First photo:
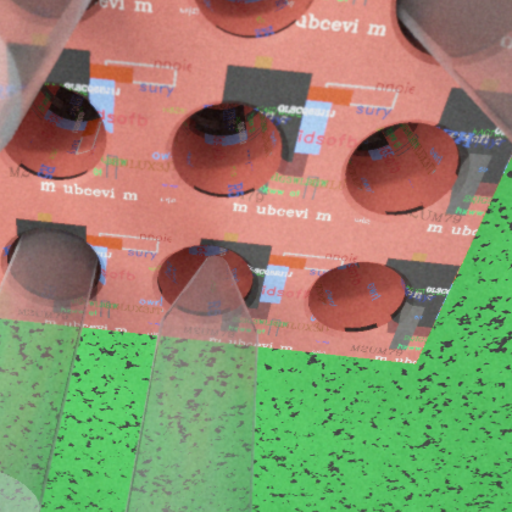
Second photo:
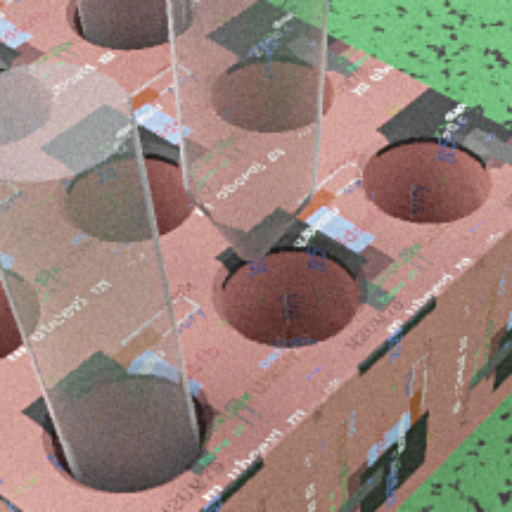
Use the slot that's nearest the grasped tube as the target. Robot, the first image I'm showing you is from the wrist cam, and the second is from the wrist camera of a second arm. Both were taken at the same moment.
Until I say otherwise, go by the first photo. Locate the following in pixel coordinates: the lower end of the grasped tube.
[216, 262]

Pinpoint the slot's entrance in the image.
[205, 285]

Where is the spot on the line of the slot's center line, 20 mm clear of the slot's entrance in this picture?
[205, 342]

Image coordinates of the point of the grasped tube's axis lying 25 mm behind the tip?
[206, 346]

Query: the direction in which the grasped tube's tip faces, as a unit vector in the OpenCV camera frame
[0.16, -0.64, 0.75]

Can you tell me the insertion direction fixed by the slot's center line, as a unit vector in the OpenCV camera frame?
[0.07, -0.51, 0.86]

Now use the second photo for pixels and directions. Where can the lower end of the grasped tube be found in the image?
[251, 248]

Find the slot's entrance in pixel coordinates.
[289, 289]

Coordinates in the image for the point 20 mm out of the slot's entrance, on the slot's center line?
[283, 208]

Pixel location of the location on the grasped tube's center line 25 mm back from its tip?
[250, 160]

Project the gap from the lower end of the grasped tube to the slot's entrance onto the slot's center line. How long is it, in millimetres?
2.6 mm

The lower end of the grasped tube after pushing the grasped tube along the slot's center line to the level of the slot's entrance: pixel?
[252, 258]

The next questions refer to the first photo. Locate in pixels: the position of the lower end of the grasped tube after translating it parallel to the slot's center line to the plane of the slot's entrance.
[215, 256]

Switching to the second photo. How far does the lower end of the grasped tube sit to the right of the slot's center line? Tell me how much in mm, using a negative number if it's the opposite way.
-6.6

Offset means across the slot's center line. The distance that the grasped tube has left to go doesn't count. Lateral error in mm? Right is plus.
-6.6 mm

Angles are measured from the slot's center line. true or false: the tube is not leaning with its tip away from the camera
false

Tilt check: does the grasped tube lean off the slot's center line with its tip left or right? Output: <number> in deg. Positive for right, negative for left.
-4

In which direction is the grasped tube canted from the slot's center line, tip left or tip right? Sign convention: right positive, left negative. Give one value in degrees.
-4

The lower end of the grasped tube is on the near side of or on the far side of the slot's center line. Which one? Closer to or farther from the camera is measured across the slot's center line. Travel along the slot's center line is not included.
far side

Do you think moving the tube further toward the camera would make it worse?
No

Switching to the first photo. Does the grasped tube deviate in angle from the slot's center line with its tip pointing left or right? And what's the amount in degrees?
6° right

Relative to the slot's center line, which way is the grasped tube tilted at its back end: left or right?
left
